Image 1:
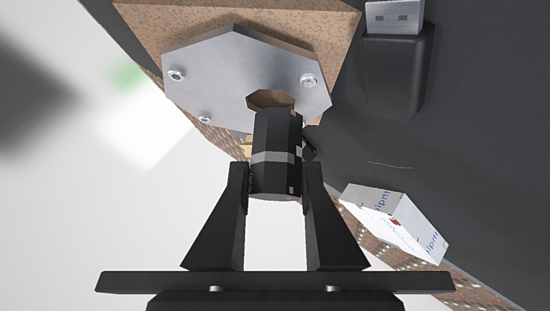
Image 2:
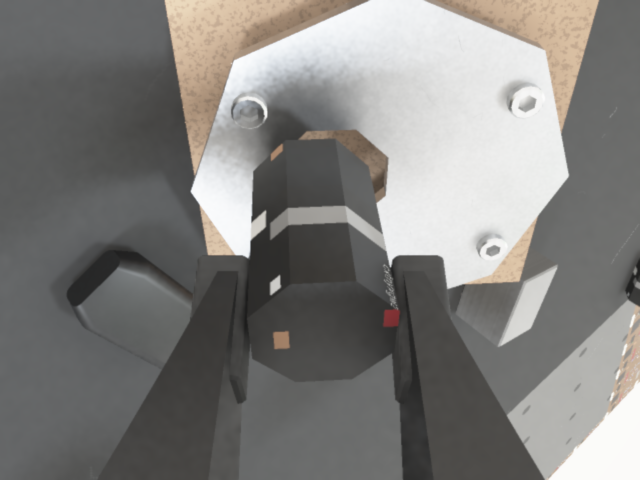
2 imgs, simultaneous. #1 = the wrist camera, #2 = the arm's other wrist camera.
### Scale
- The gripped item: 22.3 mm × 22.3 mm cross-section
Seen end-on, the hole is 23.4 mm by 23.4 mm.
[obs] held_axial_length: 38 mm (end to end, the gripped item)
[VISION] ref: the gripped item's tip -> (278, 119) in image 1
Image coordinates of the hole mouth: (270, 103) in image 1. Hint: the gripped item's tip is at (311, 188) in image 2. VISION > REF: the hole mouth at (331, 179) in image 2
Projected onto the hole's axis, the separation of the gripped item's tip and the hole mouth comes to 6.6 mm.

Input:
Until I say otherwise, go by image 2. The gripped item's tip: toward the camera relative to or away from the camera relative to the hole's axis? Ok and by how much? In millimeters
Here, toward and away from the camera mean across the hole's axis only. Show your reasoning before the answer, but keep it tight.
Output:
Image 2: tip at (311, 188), hole at (331, 179)
Image 1: tip at (278, 119), hole at (270, 103)
Let g be the gap along the axis, d the offset away from image 2's camera, and s the offset to the right in image 2
s ≈ -4.2 mm
In image 2 it looks 1.1 mm out along the axis: 0.58 g + 0.82 d + 0.02 s = 1.1
In image 1 it looks 6.9 mm out along the axis: 0.86 g - 0.51 d + 0.08 s = 6.9
Solving: g = 6.5 mm, d = -3.2 mm
=> toward, 3.2 mm
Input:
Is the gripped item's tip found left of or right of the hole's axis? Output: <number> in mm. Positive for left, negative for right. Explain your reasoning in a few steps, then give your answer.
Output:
Tip at (311, 188), hole at (331, 179)
Gap along the axis ≈ 6.6 mm
Pushed straight in, it lands at (309, 169)
Its miss has a component of 20.4 px left
Scale that way ≈ 4.83 px/mm
Offset = 20.4 / 4.83 = 4.2 mm
=> 4.2
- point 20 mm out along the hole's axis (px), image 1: (267, 142)
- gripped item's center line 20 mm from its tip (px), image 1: (276, 158)
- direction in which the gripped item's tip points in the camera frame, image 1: [0.06, -0.95, 0.31]
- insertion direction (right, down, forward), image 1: [0.06, -0.95, 0.31]
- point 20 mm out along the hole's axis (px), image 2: (339, 242)
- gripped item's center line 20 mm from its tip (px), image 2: (317, 255)
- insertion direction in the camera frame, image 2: [-0.06, -0.65, 0.76]
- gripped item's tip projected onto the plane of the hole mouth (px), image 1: (279, 107)
